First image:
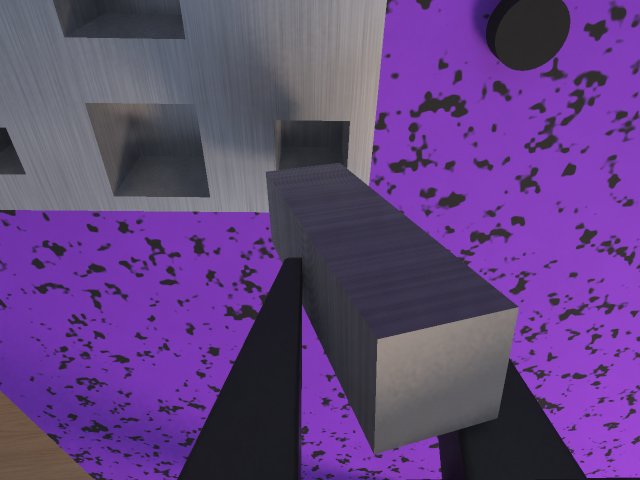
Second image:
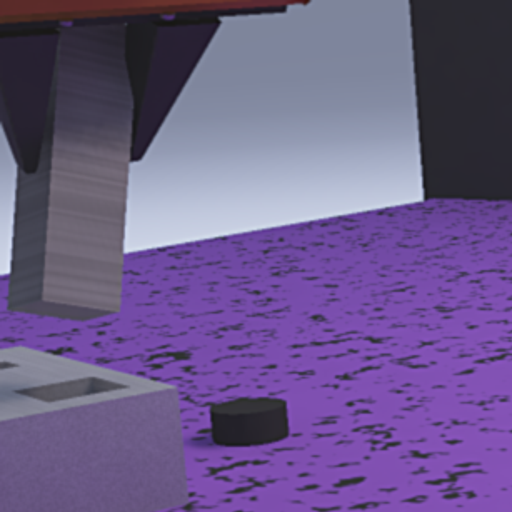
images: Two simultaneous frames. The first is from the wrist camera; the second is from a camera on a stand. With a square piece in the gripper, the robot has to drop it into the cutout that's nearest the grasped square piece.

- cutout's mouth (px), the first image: (311, 155)
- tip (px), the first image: (305, 202)
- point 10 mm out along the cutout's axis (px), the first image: (311, 167)
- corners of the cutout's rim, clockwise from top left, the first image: (273, 120), (350, 121), (346, 186), (276, 186)
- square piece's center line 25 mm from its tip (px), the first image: (326, 230)
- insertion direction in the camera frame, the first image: [-0.01, -0.62, 0.79]
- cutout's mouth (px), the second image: (71, 389)
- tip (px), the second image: (63, 311)
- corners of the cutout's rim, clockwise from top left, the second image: (11, 391), (92, 376), (131, 387), (48, 402)
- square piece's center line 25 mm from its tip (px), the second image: (68, 234)
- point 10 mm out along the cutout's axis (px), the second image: (67, 358)
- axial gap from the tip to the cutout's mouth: 26.3 mm
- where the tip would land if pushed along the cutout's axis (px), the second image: (72, 392)
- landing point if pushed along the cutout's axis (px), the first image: (306, 166)
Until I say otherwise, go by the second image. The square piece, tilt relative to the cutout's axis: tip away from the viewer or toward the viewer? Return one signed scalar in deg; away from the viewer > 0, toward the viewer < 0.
-18
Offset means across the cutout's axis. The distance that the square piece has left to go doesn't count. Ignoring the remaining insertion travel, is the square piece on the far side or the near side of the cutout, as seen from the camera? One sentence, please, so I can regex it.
It is on the near side.
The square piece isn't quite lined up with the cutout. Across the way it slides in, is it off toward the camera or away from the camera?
toward
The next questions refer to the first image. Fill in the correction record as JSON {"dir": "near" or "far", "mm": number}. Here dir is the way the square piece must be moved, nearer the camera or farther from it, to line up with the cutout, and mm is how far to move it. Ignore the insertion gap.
{"dir": "near", "mm": 5.2}
